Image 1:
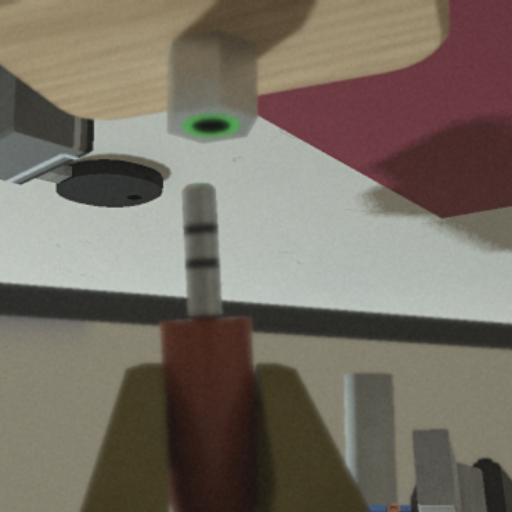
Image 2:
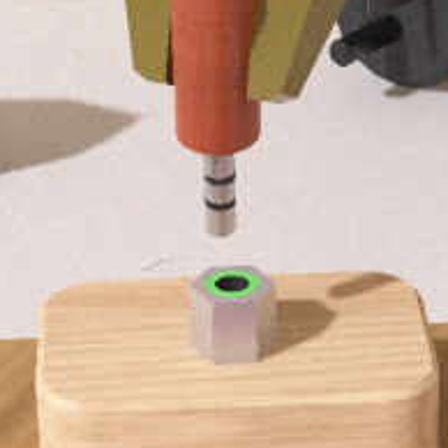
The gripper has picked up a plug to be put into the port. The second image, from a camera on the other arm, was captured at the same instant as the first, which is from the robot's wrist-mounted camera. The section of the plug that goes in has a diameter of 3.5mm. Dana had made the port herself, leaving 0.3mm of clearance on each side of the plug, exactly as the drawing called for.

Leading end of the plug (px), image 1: [198, 185]
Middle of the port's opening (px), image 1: [211, 125]
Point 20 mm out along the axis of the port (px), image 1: [210, 313]
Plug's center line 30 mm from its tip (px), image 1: [213, 473]
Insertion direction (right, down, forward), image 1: [0.02, -0.99, 0.16]
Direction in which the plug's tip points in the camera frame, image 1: [-0.05, -1.00, -0.01]
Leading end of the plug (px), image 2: [221, 231]
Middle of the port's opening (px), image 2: [232, 284]
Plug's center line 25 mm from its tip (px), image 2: [216, 47]
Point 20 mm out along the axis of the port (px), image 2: [229, 126]
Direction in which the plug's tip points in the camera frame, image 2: [0.02, 0.80, 0.60]
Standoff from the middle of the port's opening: 7 mm
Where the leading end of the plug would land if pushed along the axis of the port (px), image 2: [222, 281]
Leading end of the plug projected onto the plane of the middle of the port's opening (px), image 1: [198, 125]
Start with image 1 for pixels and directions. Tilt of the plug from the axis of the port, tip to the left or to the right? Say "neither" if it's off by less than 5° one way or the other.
neither
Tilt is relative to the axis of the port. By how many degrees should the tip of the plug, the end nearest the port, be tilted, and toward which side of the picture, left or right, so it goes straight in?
3.1° to the right
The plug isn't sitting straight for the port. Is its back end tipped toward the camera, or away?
Away
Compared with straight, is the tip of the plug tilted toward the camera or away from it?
The tip is tilted 9.8° toward the camera.
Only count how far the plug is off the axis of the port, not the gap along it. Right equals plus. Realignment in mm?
1 mm
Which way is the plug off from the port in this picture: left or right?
left
